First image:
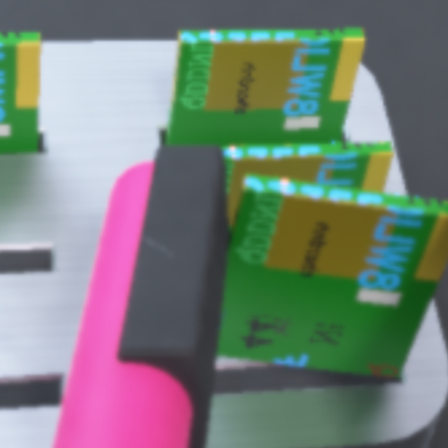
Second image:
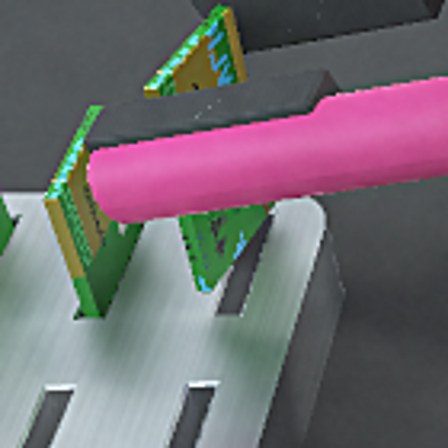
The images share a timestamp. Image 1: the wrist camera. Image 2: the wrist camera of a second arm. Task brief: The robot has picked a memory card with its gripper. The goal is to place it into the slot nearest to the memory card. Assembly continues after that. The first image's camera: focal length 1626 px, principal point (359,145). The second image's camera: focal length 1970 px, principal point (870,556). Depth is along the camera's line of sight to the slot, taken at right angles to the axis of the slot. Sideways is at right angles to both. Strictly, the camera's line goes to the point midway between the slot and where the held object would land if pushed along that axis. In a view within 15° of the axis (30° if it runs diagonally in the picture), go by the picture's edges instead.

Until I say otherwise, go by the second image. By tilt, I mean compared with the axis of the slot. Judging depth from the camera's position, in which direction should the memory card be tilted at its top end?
Toward the camera's position
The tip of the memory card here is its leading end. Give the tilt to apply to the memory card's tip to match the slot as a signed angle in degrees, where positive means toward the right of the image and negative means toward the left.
+2°
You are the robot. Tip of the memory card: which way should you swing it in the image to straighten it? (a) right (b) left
a
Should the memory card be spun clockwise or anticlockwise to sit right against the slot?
anticlockwise
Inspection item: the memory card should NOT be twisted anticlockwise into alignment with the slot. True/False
False
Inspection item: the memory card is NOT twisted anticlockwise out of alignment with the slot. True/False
True
